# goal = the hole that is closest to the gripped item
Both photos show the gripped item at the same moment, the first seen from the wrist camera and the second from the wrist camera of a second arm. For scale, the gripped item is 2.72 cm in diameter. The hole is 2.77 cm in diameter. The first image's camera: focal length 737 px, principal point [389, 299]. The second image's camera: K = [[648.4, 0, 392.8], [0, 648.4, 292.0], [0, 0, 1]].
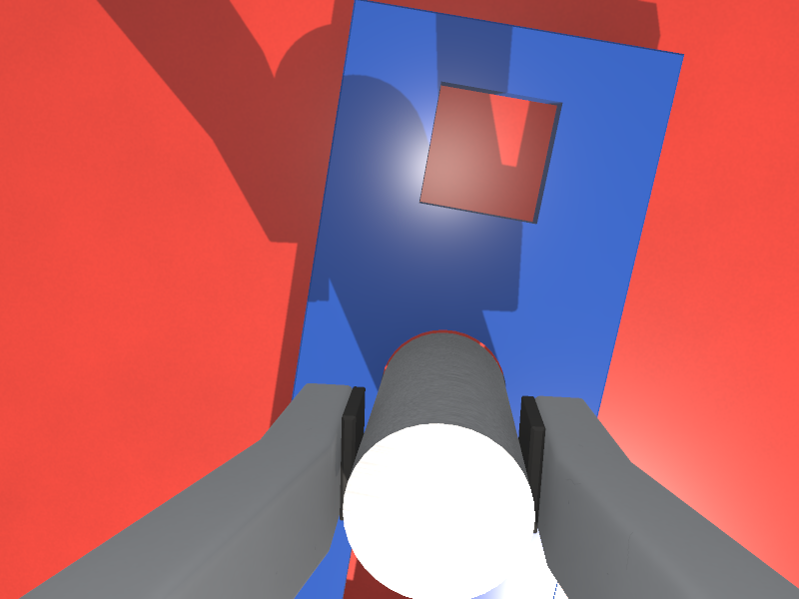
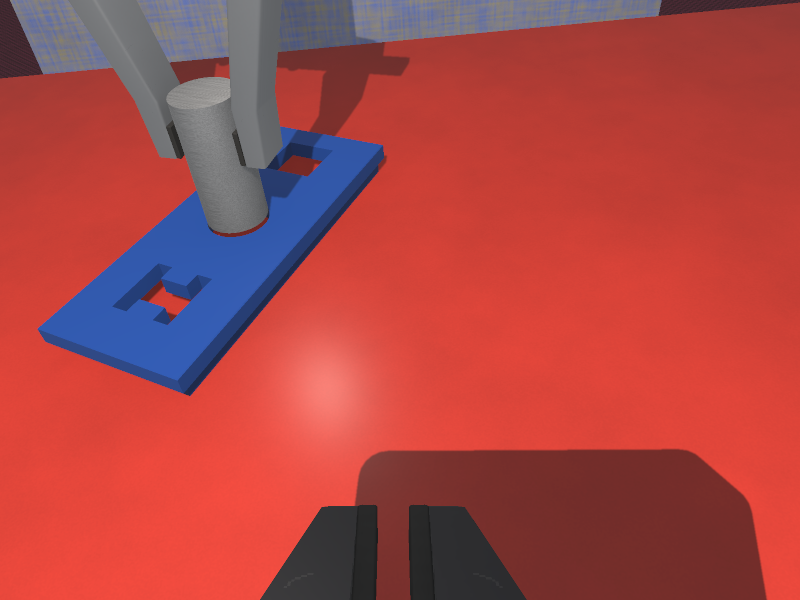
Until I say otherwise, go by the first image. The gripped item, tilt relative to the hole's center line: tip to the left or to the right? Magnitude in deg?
1° right
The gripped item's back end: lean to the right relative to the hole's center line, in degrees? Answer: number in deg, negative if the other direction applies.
-1
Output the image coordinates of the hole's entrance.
[442, 391]
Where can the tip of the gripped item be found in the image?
[442, 393]
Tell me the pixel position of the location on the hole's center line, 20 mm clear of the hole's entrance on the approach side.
[442, 421]
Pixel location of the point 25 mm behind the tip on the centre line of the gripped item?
[441, 433]
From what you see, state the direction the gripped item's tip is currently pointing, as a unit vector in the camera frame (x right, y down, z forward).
[0.08, -0.17, 0.98]
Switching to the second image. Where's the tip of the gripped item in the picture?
[237, 214]
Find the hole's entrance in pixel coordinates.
[238, 217]
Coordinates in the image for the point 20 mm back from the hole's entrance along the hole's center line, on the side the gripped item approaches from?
[228, 179]
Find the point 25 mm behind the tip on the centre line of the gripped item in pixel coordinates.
[223, 166]
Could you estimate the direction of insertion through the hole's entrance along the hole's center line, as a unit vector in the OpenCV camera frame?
[0.06, 0.73, 0.68]
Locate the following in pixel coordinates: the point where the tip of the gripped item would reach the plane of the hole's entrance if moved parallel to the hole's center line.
[238, 217]
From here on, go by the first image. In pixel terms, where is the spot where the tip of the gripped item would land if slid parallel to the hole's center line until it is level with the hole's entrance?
[442, 390]
